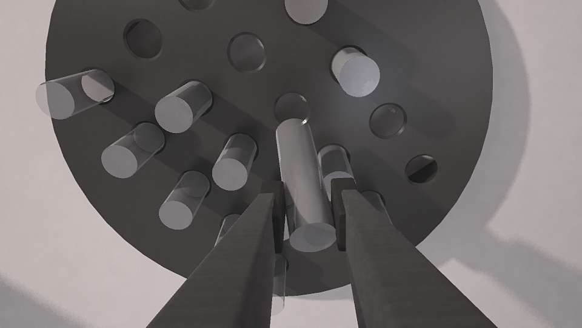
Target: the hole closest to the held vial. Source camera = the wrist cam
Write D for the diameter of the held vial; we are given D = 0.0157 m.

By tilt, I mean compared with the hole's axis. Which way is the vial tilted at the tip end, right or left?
Left
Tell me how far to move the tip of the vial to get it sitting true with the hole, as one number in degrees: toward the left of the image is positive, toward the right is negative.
-9°
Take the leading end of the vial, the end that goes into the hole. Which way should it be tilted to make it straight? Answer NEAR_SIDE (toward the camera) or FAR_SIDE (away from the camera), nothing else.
FAR_SIDE
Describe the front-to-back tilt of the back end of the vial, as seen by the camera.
Leaning away from the camera
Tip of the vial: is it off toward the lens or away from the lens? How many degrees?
Toward the lens, 18°
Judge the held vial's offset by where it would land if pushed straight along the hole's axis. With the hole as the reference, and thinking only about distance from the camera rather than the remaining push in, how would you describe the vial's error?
Further from the camera than the target
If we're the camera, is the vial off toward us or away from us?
away from us
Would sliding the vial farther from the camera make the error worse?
Yes
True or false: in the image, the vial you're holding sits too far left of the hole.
False
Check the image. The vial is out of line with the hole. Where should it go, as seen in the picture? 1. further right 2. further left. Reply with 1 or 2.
2
